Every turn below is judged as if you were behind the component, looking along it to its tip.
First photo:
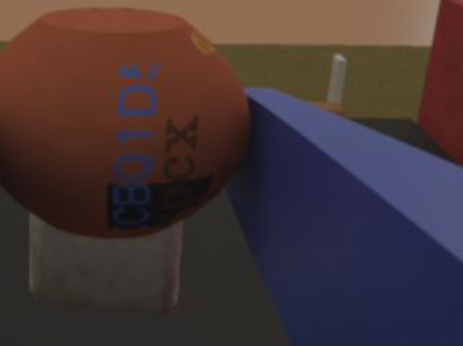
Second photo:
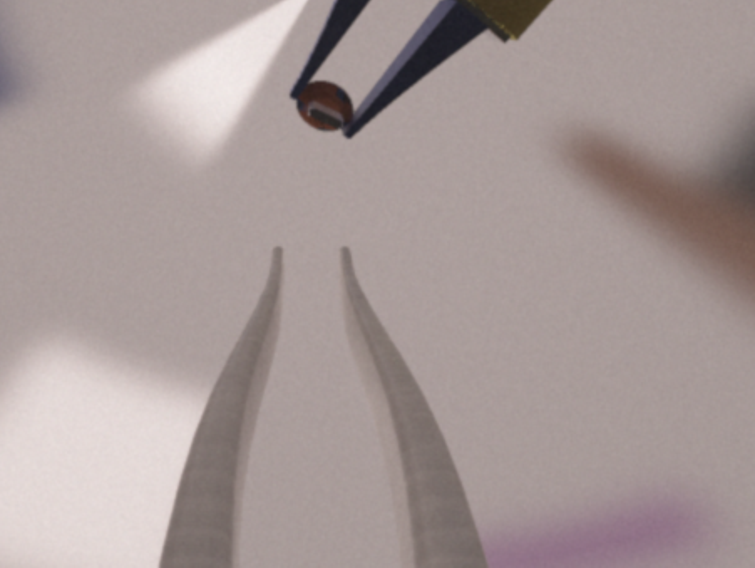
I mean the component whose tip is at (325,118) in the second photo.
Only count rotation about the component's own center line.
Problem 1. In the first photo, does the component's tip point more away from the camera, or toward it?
away
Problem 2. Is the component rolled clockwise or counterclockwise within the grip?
clockwise
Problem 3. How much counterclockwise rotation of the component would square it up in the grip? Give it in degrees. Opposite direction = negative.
10
